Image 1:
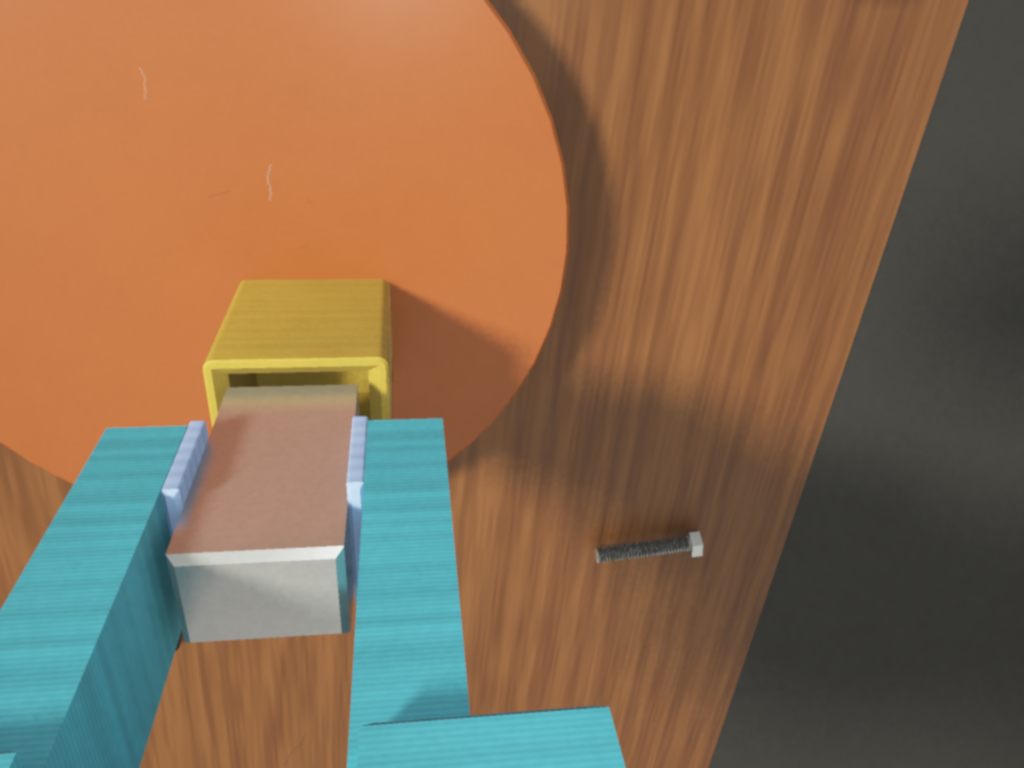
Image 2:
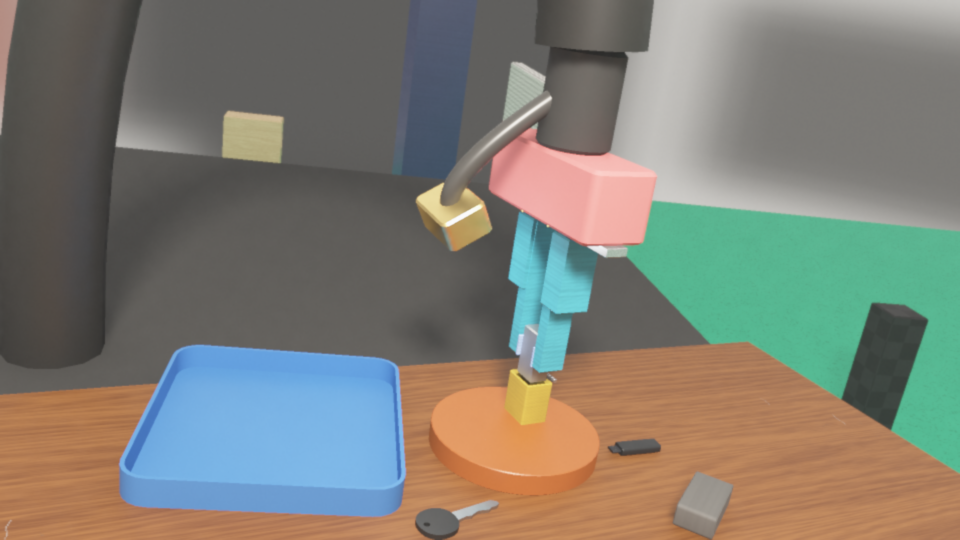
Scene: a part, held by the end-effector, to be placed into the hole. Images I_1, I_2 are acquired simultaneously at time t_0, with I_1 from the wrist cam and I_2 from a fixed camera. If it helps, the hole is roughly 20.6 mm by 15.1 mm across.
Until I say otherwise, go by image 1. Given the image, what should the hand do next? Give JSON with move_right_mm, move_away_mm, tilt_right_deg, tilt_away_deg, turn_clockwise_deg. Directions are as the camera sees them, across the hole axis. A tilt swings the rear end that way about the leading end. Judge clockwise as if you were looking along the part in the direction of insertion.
{"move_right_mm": 0.6, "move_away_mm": 0.1, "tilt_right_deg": 0, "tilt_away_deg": 0, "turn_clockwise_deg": 0}
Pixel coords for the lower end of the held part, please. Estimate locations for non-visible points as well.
[297, 420]
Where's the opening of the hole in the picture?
[301, 421]
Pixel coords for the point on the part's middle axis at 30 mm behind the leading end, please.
[271, 553]
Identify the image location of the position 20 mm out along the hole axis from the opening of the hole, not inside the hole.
[286, 502]
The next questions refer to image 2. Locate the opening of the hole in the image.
[531, 376]
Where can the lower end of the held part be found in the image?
[531, 376]
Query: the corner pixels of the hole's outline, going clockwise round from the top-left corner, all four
[515, 371], [532, 369], [547, 382], [529, 384]
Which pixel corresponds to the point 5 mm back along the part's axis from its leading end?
[532, 370]
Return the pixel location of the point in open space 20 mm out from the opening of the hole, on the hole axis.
[535, 351]
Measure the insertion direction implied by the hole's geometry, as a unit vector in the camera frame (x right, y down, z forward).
[-0.14, 0.94, 0.32]
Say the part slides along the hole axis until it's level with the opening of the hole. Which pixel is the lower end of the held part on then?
[531, 377]
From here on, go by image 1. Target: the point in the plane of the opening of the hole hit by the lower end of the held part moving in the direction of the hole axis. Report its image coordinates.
[298, 420]
